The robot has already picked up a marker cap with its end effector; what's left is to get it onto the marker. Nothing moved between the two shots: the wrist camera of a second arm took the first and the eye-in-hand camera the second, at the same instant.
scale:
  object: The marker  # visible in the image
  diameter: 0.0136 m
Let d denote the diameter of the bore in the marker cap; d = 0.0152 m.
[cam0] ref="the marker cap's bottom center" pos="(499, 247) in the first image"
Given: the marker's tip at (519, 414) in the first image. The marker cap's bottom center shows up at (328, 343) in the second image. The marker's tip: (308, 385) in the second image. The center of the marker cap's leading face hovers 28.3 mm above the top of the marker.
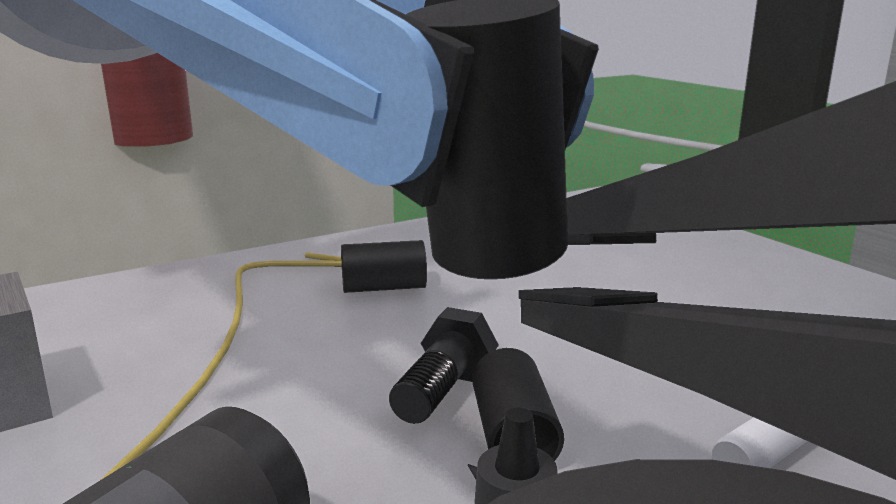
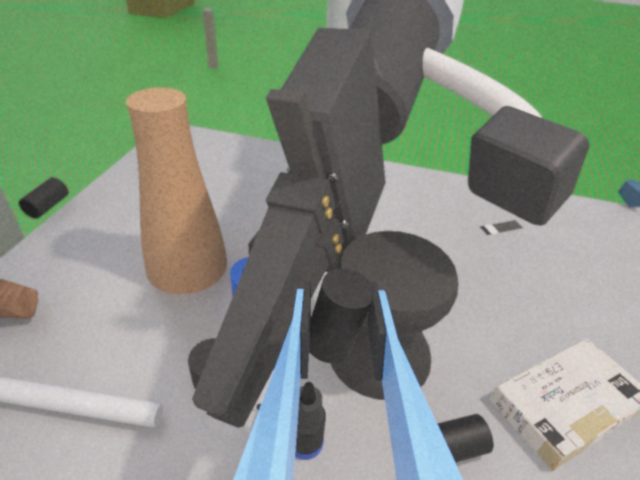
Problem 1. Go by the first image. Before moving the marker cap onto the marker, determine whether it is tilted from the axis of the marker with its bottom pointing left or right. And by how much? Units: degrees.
5.4° right
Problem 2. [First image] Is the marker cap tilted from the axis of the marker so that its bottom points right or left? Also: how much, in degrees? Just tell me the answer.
5.4° right
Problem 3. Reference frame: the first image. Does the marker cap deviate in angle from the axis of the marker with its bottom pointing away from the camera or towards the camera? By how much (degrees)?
7.5° away
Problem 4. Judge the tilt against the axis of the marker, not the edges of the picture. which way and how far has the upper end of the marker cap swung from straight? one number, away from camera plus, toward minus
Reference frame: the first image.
-7.5°
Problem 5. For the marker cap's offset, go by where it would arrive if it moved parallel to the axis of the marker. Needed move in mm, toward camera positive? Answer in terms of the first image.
-5.0 mm
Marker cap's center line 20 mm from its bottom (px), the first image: (487, 97)
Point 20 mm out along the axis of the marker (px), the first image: (524, 291)
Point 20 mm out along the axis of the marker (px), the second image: (310, 356)
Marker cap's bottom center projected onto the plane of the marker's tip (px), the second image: (323, 385)
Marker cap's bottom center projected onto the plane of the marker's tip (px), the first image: (494, 432)
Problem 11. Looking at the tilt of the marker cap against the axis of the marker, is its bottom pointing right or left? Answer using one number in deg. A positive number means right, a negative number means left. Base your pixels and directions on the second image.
-9.2
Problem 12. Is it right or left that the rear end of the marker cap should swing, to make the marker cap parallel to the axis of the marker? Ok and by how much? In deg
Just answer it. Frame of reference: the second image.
9.2° left
